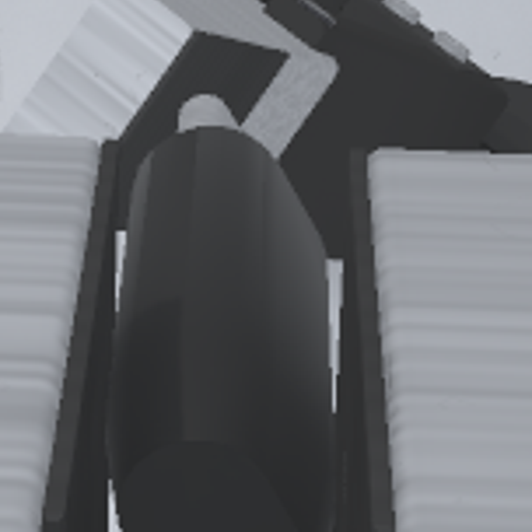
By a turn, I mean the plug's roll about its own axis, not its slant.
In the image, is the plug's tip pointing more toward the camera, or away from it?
away
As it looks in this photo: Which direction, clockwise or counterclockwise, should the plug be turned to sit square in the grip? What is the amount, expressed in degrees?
clockwise, 30°
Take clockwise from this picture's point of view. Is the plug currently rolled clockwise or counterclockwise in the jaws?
counterclockwise
